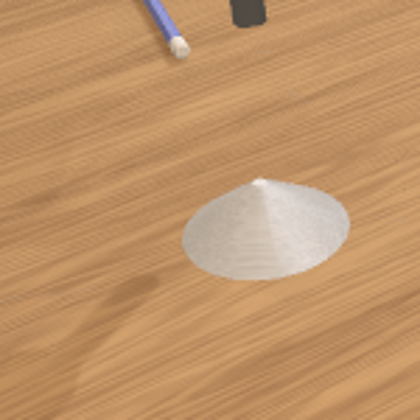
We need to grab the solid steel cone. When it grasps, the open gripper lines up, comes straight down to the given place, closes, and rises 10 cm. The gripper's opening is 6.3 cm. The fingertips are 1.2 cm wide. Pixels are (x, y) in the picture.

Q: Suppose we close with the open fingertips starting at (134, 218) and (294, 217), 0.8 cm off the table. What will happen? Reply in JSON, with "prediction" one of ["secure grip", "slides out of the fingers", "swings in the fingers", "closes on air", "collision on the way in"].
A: {"prediction": "collision on the way in"}
